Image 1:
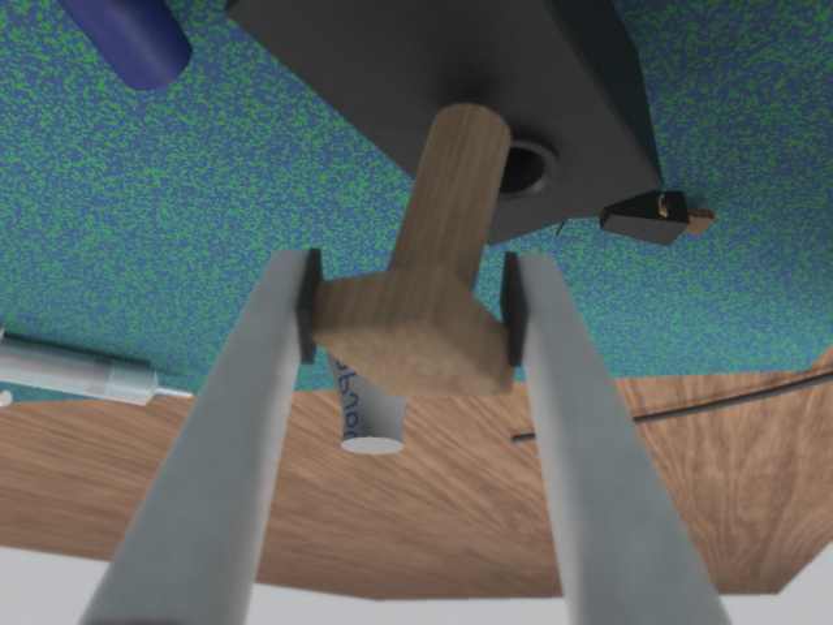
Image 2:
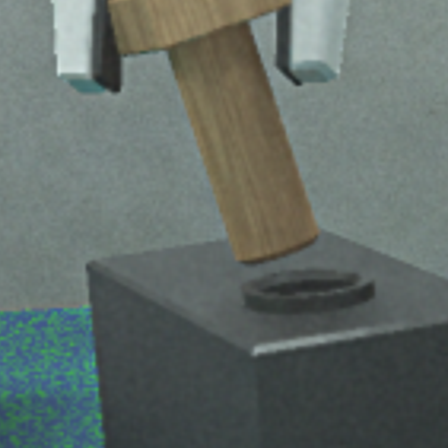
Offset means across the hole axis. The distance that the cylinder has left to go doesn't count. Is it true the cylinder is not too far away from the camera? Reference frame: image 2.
No
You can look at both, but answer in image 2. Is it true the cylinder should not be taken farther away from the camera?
Yes
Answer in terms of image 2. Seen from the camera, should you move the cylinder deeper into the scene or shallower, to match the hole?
Shallower
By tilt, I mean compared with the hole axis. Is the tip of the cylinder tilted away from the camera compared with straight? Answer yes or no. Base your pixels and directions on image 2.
no
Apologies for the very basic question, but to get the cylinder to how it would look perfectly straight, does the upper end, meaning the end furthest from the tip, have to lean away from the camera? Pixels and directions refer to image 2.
No
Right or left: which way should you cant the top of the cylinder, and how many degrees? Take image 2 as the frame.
Right, 13 degrees
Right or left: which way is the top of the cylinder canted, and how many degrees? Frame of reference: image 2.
Left, 13 degrees
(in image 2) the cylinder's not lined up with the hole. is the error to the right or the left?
to the left
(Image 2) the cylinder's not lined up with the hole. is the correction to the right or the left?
to the right
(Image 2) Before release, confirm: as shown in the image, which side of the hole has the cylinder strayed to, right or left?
Left
